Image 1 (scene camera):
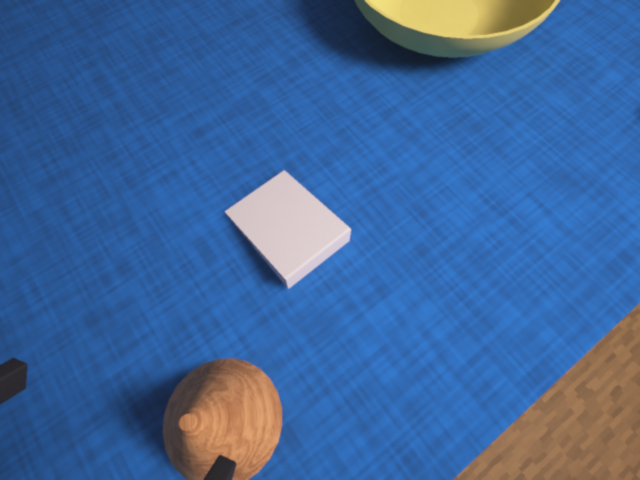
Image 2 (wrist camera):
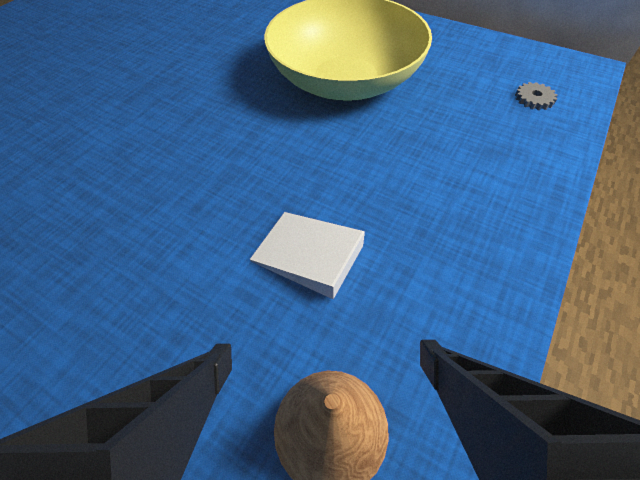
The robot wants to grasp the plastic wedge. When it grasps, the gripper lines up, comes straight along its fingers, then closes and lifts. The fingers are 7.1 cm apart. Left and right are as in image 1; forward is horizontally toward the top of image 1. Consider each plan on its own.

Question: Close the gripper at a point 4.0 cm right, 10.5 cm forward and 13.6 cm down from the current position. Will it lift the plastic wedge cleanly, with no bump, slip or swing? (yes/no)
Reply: no

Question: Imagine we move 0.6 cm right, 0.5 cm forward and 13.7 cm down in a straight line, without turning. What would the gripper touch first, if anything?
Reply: The cone

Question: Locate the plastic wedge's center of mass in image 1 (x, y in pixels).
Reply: [293, 232]
